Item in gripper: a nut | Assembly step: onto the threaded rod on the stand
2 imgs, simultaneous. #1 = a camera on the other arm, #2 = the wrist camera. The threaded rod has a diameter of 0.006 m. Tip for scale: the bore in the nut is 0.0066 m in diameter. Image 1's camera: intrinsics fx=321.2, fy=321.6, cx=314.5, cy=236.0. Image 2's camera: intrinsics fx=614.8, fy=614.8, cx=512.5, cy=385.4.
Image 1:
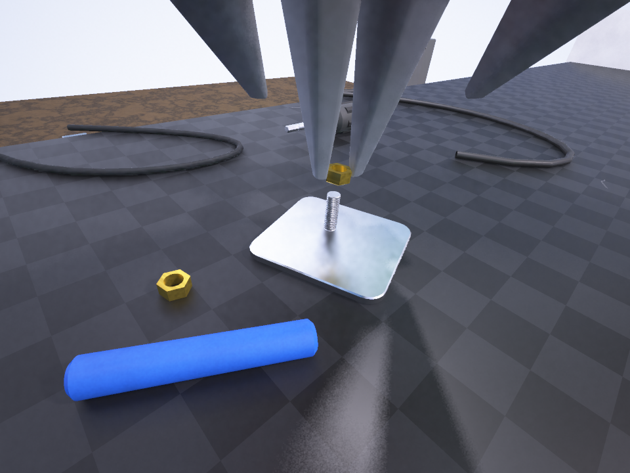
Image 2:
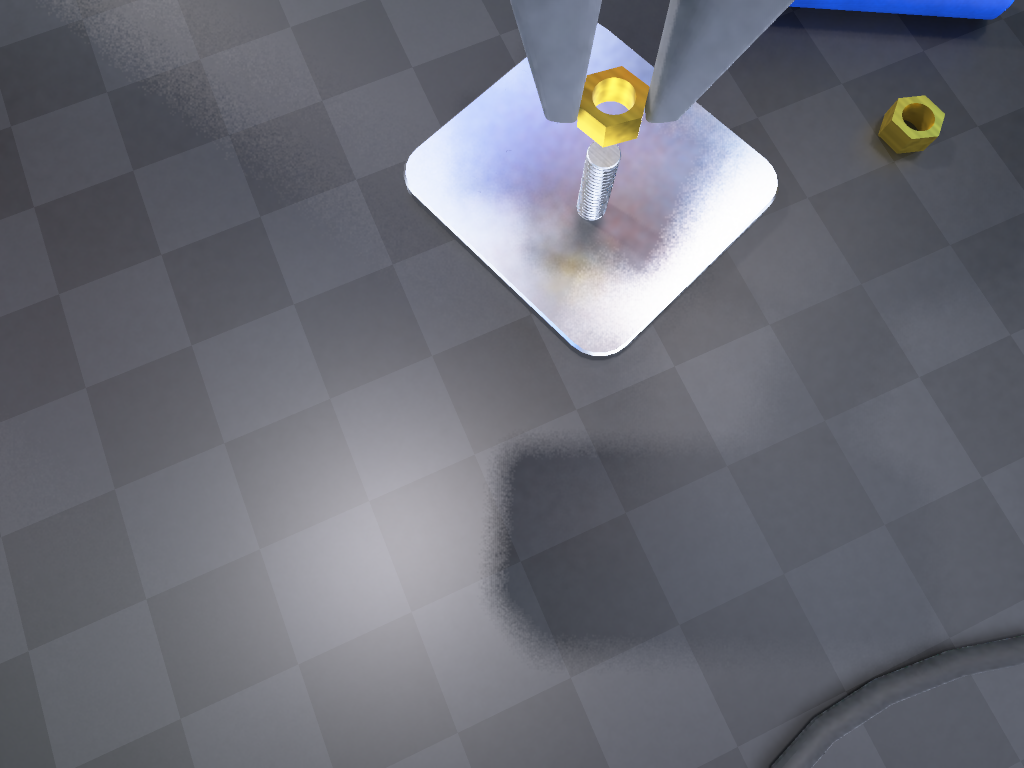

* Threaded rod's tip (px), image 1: (334, 194)
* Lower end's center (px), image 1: (337, 179)
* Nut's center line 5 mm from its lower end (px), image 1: (339, 168)
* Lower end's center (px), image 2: (610, 118)
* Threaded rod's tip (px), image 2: (604, 153)
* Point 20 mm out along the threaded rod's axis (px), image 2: (625, 65)
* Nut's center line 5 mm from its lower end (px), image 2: (614, 96)
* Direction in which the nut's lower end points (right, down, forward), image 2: [0.05, 0.26, 0.97]
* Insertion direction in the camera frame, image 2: [0.00, 0.24, 0.97]
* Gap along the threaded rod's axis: 7 mm
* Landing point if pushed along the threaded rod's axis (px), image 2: (603, 147)
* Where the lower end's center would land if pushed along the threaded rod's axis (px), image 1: (335, 195)
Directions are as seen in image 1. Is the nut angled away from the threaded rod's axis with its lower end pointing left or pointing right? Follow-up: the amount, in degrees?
3° left
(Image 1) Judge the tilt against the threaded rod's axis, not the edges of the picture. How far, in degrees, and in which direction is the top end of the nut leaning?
3° to the right
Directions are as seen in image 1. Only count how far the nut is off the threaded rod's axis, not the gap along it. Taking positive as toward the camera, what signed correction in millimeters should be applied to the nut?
-1 mm
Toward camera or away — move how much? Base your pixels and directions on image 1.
1 mm away from the camera.
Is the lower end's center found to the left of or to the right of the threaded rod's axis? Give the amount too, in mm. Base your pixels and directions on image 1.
0 mm
